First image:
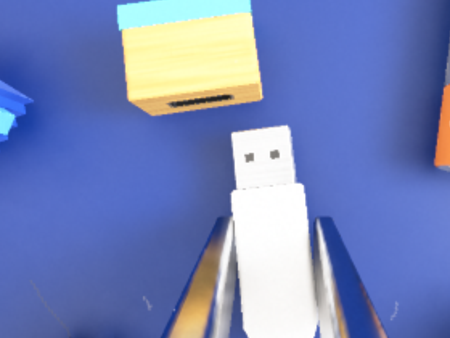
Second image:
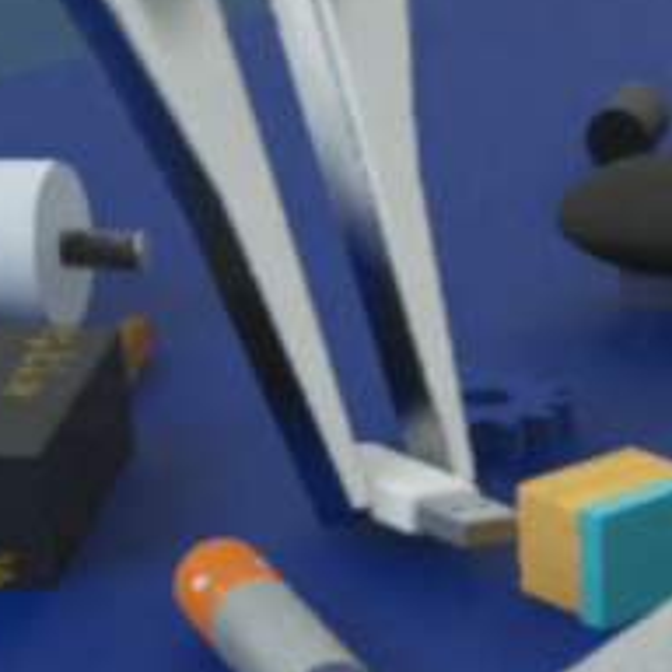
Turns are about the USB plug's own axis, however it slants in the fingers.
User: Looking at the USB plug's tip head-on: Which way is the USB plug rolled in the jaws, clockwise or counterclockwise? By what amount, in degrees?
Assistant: 9° clockwise

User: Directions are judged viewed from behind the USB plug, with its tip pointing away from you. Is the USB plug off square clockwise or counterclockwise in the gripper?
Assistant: counterclockwise

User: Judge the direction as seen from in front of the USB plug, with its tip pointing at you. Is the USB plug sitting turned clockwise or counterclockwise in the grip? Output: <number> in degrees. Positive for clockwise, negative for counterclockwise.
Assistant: 9
